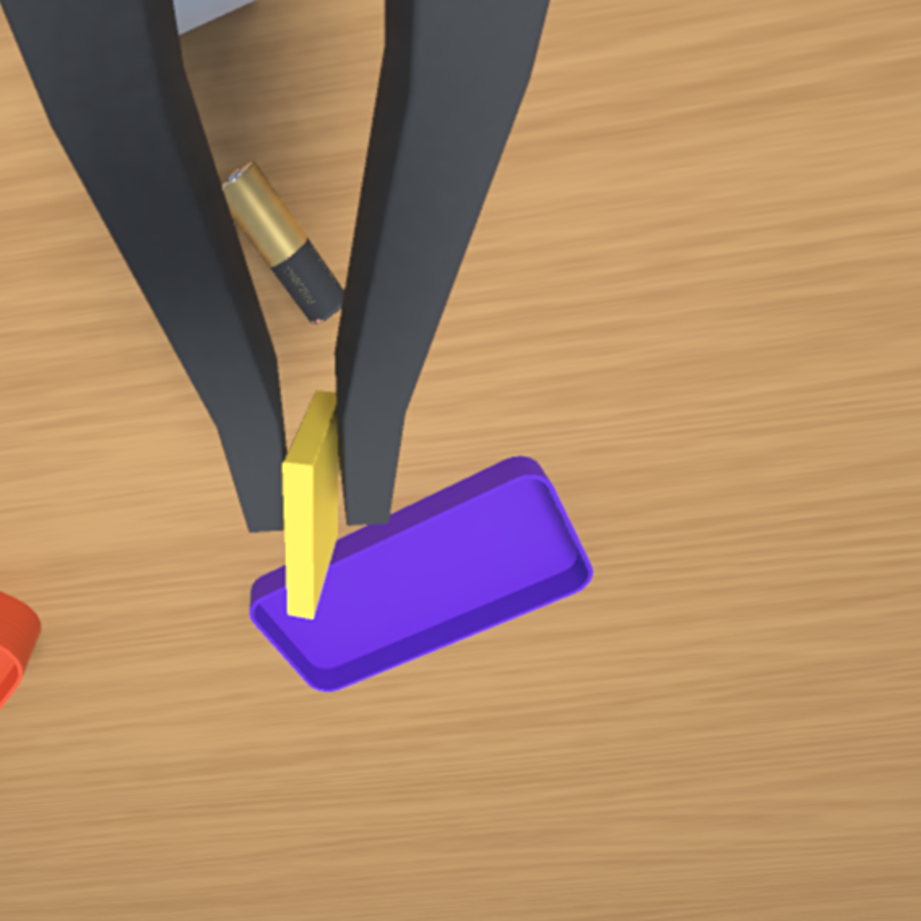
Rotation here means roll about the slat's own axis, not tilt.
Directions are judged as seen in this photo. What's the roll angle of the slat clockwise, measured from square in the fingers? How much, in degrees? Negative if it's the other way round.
+15
